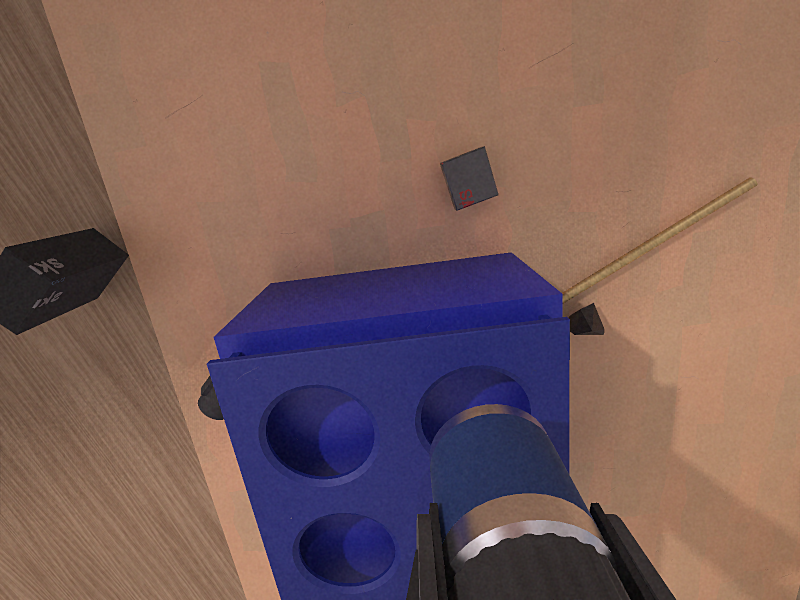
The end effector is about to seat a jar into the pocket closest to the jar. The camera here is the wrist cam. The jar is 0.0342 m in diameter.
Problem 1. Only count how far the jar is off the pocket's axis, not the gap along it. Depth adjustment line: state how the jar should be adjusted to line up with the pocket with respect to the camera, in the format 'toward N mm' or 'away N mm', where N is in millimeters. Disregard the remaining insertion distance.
away 2.7 mm

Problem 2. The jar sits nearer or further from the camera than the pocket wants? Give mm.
Nearer, 2.7 mm.
